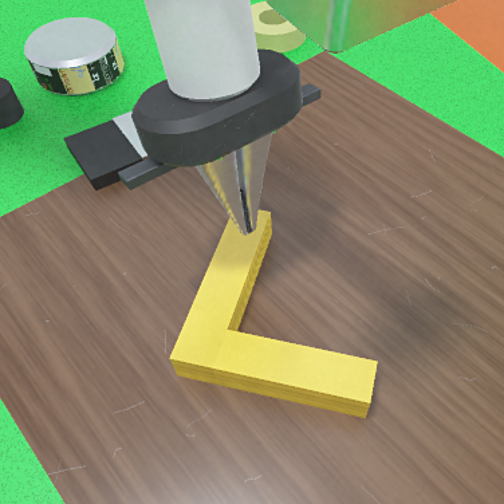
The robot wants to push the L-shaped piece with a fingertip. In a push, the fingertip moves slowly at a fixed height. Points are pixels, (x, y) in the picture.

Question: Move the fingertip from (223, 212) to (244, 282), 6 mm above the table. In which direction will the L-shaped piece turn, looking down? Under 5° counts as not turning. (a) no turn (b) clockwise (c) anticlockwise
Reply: b
